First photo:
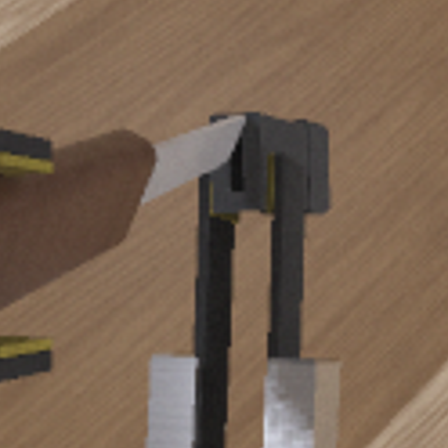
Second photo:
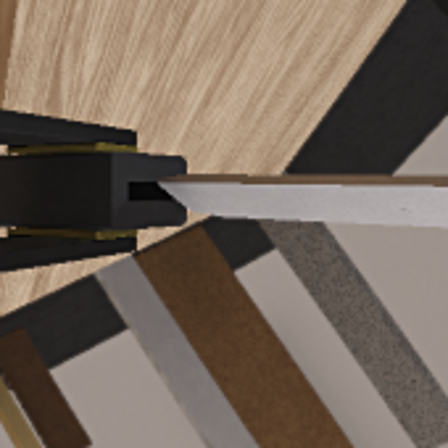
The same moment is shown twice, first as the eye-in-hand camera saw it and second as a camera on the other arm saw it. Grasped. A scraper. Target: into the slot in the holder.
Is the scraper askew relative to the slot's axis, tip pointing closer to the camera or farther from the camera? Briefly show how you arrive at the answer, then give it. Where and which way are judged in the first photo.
Tip at (236, 137)
50 mm back along its center line: (165, 167)
If it were straight, that would be at (159, 123)
The difference has a component of 10.0 px closer to the camera
At about 4.19 px/mm, that's 10.0 / 4.19 = 2.4 mm
Its tail end leans asin(2.4 / 50) = 3° that way, so its tip points farther from the camera
So: Farther
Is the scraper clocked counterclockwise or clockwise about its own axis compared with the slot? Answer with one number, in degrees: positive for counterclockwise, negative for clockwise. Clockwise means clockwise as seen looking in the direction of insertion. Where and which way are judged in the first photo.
-29
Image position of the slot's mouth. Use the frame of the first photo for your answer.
(235, 162)
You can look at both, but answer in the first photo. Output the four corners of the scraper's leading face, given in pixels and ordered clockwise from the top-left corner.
(243, 116), (246, 117), (229, 157), (226, 156)
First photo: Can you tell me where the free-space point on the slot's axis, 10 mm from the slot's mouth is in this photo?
(222, 161)
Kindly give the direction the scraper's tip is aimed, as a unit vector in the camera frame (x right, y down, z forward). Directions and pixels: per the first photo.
[0.46, -0.23, 0.86]
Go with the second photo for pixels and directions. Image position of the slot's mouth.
(151, 191)
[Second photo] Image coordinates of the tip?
(175, 195)
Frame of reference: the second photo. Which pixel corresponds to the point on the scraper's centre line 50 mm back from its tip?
(403, 201)
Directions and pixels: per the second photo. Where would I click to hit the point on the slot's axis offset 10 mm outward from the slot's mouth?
(196, 191)
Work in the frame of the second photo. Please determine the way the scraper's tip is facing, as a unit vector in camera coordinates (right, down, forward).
[-0.71, -0.02, 0.70]
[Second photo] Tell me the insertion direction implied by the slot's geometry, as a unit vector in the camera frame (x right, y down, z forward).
[-0.83, 0.00, 0.55]
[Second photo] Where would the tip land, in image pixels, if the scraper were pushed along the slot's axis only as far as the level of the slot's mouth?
(170, 195)
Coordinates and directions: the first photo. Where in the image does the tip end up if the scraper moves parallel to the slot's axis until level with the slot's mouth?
(237, 137)
